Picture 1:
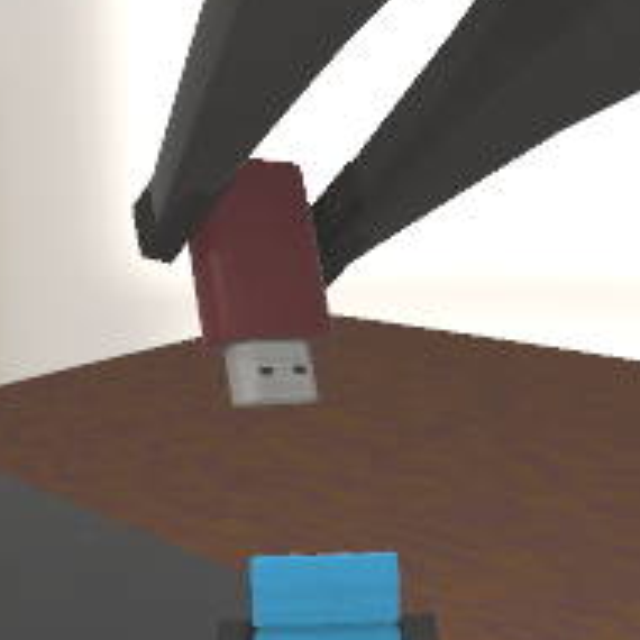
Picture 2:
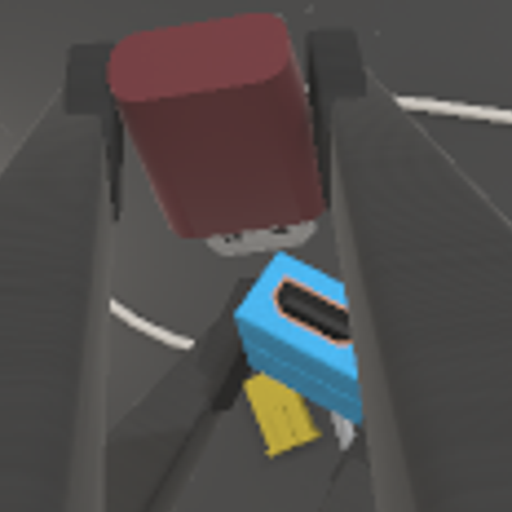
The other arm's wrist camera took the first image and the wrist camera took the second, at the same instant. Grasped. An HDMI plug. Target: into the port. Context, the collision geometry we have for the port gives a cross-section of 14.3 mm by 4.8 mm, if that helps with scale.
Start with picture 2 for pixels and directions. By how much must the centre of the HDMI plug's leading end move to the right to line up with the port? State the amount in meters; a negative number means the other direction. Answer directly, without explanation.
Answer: 0.0056
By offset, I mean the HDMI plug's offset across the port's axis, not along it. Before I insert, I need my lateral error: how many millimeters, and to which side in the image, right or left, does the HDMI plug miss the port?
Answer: 5.6 mm, left
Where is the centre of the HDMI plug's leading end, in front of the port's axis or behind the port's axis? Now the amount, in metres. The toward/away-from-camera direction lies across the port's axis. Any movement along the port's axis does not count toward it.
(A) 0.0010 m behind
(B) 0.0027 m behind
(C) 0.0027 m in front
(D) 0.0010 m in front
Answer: B
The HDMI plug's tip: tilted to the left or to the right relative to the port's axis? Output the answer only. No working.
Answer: Right
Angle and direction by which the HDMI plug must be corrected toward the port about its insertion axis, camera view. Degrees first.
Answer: 37° clockwise
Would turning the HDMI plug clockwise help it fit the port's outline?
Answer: Yes.
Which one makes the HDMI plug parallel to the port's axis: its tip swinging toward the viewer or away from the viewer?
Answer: Away
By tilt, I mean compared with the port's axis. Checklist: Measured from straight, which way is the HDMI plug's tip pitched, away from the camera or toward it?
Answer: The tip is pitched 7° toward the camera.
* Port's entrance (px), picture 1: (324, 554)
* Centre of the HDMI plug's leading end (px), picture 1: (279, 401)
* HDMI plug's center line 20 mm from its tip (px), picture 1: (258, 276)
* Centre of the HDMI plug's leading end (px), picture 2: (262, 237)
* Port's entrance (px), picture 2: (319, 314)
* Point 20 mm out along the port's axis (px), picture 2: (309, 257)
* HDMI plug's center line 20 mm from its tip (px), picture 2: (230, 150)
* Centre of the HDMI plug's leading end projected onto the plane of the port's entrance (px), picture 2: (277, 305)
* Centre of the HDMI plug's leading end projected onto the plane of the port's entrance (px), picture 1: (284, 556)
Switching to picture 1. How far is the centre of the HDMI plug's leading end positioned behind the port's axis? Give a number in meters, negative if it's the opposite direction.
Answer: -0.0016
